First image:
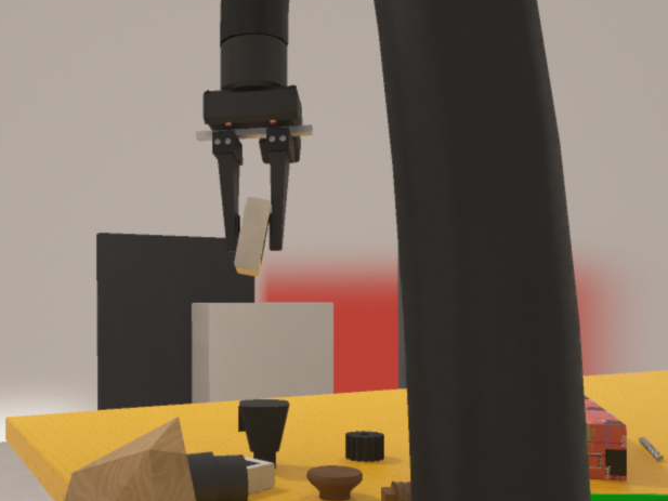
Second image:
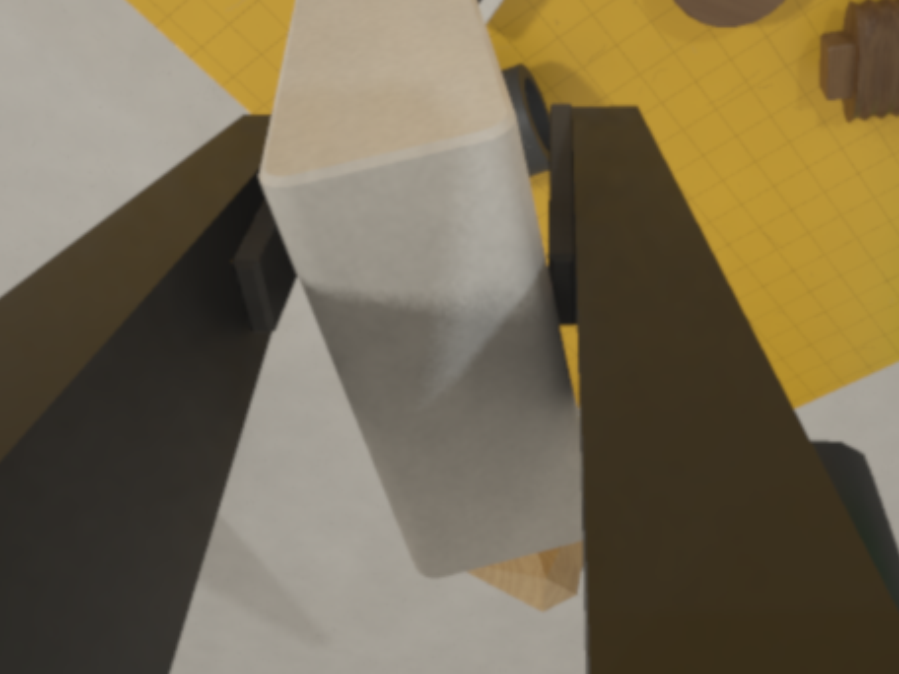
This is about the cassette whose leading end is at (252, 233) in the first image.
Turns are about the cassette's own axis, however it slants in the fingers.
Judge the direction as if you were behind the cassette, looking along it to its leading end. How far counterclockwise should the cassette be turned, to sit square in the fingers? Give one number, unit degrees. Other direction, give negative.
-11
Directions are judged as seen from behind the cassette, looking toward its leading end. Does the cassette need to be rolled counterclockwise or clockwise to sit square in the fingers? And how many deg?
Clockwise, 11 degrees
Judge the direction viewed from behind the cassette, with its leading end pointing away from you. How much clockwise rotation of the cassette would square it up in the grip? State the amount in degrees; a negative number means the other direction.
11
